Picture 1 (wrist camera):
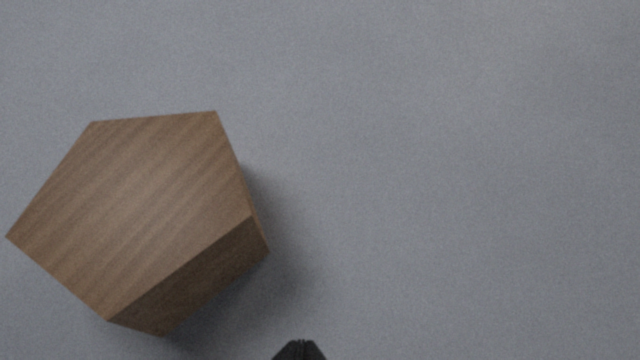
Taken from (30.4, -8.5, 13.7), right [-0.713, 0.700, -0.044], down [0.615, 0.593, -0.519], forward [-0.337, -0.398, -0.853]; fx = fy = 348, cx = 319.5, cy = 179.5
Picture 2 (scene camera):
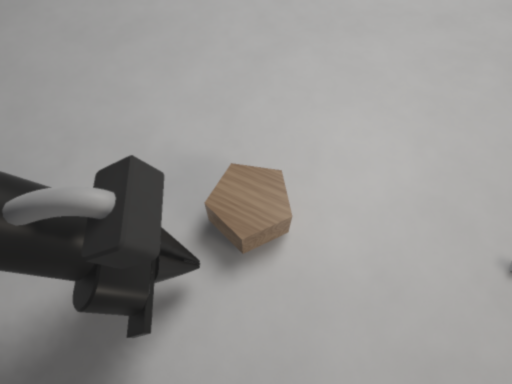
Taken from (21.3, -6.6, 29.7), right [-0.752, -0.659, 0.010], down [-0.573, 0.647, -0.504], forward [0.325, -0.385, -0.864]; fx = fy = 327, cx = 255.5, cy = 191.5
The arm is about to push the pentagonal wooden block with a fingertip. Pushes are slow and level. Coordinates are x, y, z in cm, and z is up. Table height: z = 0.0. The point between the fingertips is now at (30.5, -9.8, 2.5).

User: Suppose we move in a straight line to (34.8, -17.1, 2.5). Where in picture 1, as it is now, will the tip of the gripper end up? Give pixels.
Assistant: (59, 281)

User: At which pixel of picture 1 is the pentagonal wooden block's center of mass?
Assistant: (159, 213)

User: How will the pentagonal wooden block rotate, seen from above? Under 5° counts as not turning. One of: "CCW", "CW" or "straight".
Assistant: CW
